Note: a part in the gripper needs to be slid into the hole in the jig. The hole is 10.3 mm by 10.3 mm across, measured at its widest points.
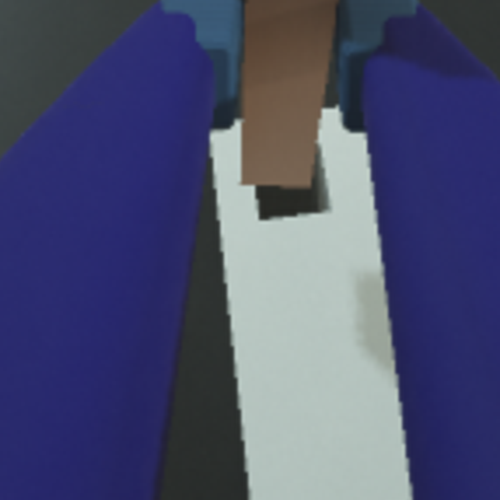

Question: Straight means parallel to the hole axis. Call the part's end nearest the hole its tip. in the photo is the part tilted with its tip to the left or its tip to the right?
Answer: left

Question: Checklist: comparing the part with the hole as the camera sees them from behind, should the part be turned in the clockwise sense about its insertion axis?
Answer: No

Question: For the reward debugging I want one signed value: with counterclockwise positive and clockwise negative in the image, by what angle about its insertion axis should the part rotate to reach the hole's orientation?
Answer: 9°

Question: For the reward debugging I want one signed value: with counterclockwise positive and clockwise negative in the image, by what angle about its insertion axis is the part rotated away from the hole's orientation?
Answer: -9°

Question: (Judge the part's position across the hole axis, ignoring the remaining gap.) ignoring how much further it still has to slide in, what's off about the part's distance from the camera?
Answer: it's too close

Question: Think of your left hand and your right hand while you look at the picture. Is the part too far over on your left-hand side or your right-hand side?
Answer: It's too far over on the left-hand side.

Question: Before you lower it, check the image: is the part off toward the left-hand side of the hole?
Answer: Yes

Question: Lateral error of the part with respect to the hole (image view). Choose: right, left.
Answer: Left
